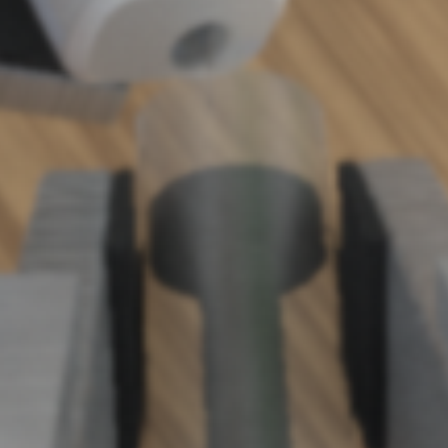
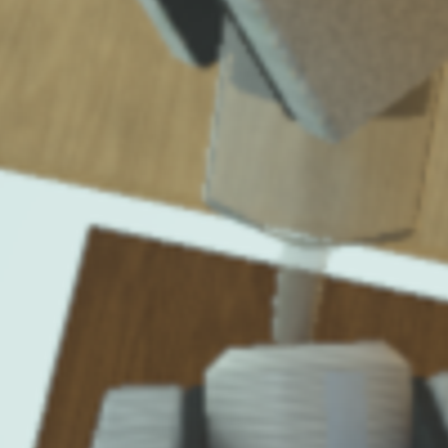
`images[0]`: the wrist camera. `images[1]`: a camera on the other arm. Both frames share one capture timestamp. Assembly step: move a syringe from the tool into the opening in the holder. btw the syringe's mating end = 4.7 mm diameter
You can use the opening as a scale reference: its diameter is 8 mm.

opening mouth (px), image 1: (200, 47)
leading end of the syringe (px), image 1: (224, 32)
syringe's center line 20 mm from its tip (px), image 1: (232, 176)
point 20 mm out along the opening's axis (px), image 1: (274, 173)
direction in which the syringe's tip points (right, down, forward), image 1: [-0.04, -0.82, 0.57]
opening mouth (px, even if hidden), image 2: (323, 348)
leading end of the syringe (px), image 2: (291, 341)
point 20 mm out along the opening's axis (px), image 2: (315, 145)
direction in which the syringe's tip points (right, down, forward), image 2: [-0.15, 0.94, 0.31]
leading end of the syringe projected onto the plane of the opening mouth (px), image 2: (291, 350)
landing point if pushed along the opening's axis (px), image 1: (221, 27)
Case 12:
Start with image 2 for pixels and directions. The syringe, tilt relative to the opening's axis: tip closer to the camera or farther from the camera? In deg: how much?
19 deg farther
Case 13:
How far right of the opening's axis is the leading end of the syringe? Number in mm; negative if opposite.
-3.2
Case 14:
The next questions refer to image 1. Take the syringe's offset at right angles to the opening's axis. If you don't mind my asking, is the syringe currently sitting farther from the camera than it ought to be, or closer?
closer
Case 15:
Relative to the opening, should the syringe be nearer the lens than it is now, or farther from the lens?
Farther
